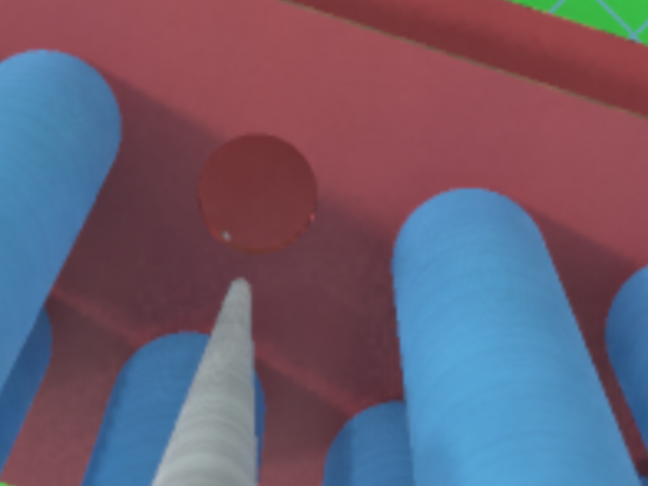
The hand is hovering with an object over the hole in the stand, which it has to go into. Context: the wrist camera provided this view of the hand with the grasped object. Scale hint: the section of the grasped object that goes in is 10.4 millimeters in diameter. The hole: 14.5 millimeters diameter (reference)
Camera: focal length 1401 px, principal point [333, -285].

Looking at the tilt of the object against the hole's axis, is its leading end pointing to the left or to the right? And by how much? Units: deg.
0°
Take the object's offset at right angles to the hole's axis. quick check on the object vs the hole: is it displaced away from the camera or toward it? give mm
away from the camera, 2 mm
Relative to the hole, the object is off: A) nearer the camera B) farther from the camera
B
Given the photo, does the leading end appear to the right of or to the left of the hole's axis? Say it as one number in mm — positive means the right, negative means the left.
0
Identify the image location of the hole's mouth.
[257, 193]
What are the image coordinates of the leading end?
[240, 289]
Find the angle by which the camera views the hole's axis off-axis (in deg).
19
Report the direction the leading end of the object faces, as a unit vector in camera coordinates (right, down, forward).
[0.00, 0.00, 1.00]
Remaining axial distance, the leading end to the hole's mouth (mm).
24 mm
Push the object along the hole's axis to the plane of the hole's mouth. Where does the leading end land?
[253, 206]
